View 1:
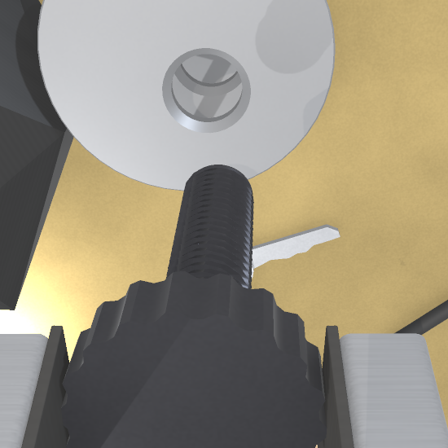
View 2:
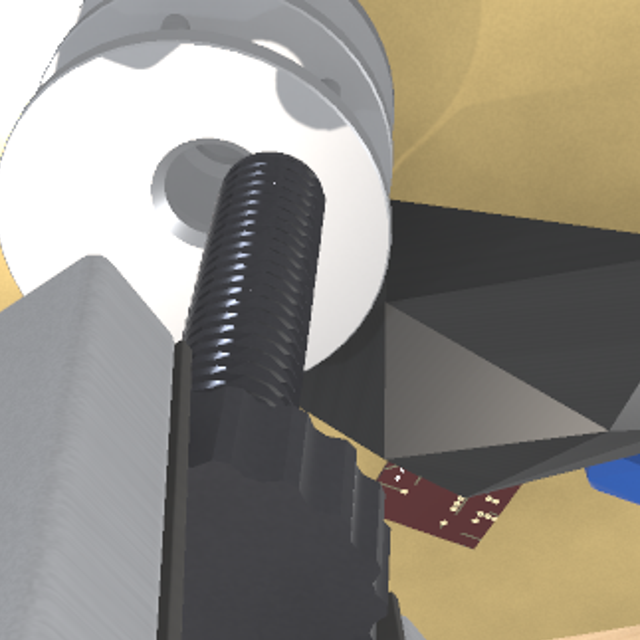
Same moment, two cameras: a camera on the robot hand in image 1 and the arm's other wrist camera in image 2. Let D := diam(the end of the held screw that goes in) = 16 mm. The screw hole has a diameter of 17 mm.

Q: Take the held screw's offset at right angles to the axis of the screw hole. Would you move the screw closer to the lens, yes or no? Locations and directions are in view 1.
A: Yes
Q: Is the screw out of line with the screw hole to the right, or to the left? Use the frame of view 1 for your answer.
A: right
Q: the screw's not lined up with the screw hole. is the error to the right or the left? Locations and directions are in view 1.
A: to the right
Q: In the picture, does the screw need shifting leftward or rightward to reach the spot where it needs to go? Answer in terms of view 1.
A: It needs shifting leftward.
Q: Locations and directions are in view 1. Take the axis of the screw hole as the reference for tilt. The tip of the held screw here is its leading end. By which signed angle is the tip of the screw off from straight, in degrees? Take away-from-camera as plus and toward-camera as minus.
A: +2°
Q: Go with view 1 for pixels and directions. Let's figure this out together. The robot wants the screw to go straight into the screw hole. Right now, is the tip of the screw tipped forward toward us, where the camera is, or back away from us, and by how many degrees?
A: Back away from us, 2 degrees.
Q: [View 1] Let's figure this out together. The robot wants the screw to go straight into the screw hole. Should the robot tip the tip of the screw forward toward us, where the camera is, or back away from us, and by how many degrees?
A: Forward toward us, 2 degrees.
